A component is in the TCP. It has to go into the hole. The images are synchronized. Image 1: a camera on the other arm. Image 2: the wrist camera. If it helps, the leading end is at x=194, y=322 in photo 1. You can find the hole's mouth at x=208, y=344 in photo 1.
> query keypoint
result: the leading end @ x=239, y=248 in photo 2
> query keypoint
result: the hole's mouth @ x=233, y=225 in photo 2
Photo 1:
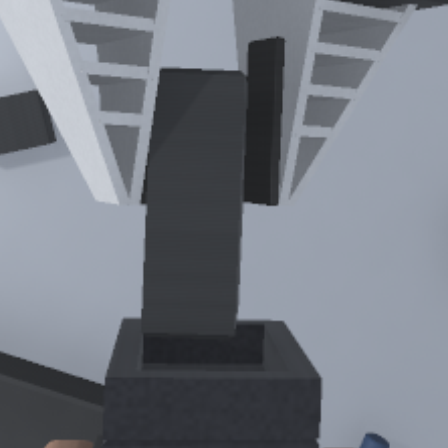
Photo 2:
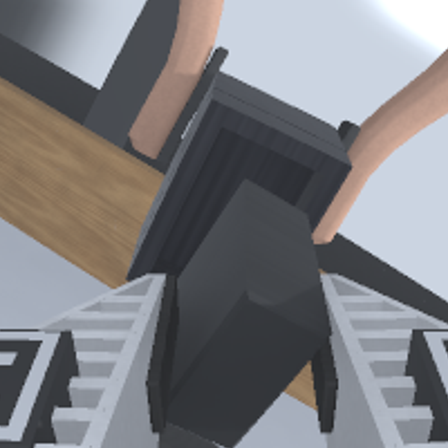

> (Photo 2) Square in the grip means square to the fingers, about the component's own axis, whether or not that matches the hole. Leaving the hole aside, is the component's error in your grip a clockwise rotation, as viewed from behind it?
Yes
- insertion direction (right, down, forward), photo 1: [-0.04, 1.00, 0.00]
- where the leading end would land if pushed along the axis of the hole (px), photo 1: x=193, y=340
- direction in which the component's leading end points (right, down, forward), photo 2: [-0.02, -0.49, 0.87]
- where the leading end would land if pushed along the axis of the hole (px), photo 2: x=239, y=241
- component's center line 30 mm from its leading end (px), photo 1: x=202, y=120
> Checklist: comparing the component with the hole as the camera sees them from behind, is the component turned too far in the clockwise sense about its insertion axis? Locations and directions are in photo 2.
Yes
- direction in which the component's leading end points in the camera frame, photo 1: [-0.04, 1.00, 0.00]
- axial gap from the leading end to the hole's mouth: 2.7 mm
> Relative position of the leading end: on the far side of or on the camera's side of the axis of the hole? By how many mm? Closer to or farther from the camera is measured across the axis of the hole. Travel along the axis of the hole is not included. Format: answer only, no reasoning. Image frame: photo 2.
far side, 3.1 mm
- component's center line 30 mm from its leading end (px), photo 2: x=238, y=350
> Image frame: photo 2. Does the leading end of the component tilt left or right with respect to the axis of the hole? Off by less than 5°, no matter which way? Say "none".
none
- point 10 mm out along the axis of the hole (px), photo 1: x=211, y=275
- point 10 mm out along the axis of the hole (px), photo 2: x=233, y=252
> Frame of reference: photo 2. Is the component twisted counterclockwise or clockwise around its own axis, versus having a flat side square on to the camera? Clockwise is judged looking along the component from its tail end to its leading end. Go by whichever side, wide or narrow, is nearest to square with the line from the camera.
clockwise
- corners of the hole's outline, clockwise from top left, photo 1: x=144, y=322, x=264, y=324, x=290, y=371, x=136, y=370
